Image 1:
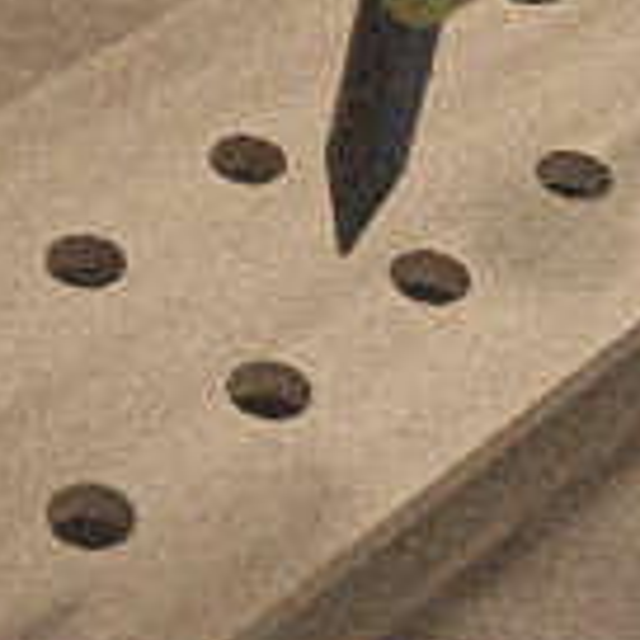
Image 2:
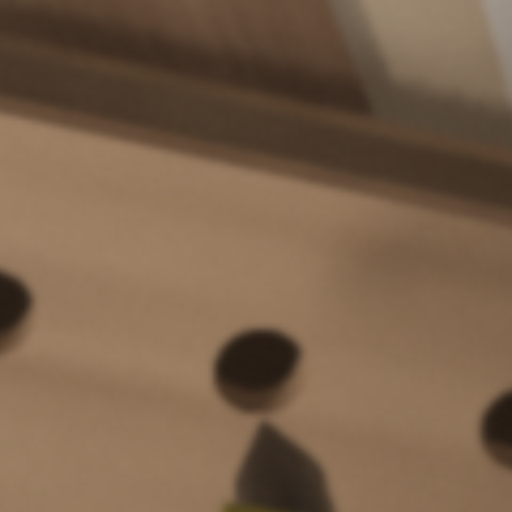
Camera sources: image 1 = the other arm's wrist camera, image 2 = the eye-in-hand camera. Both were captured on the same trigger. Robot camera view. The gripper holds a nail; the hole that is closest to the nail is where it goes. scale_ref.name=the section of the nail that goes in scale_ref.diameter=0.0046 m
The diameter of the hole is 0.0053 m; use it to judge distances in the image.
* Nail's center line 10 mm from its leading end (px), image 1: (376, 114)
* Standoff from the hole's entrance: 11.5 mm
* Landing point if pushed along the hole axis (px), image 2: (244, 330)
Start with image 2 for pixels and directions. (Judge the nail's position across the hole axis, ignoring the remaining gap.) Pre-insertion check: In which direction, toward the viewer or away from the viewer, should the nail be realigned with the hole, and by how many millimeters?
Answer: Away from the viewer, 2.7 mm
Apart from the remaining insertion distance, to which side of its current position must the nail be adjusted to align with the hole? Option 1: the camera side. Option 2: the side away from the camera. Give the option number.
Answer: 2
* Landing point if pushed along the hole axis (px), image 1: (313, 397)
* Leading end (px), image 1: (343, 253)
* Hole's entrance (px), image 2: (259, 371)
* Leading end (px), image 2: (264, 426)
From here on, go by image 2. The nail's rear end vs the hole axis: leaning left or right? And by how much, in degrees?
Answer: 1° right
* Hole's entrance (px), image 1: (269, 389)
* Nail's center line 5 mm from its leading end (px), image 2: (275, 470)
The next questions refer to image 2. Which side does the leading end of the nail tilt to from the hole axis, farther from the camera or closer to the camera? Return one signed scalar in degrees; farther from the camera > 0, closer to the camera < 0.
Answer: 1
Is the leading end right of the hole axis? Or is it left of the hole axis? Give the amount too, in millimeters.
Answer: 0.4 mm left
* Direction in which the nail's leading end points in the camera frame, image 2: [-0.06, -0.24, 0.97]
